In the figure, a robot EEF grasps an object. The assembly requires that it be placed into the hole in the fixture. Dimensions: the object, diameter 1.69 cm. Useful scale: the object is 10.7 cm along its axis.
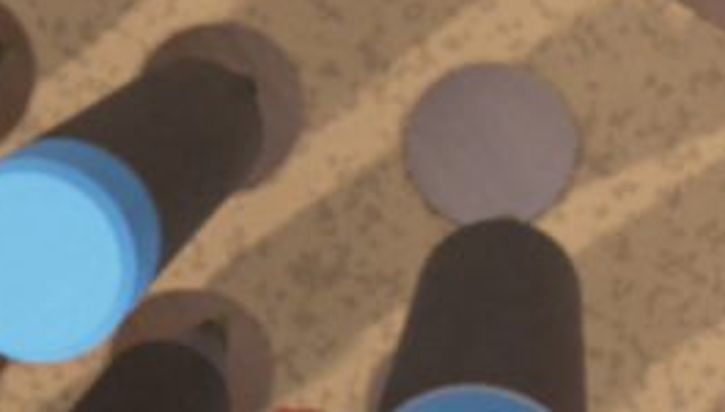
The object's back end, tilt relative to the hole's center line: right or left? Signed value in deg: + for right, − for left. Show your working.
Leading end at [508, 216]
50 mm back along its center line: [495, 324]
If it were straight, that would be at [495, 324]
The difference has a component of 0.0 px left
At about 10.41 px/mm, that's 0.0 / 10.41 = 0.0 mm
Its back end leans asin(0.0 / 50) = 0° that way
Answer: 0

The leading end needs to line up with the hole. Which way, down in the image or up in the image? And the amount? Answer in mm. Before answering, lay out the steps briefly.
Leading end at [508, 216], hole at [489, 149]
Gap along the axis ≈ 2.2 mm
Pushed straight in, it lands at [509, 212]
Its miss has a component of 63.5 px down in the image
Scale that way ≈ 7.95 px/mm
Offset = 63.5 / 7.95 = 8.0 mm
Answer: Up, 8.0 mm
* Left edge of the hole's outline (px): [403, 147]
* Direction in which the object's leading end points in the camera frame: [0.11, -0.24, 0.96]
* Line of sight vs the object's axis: 12°
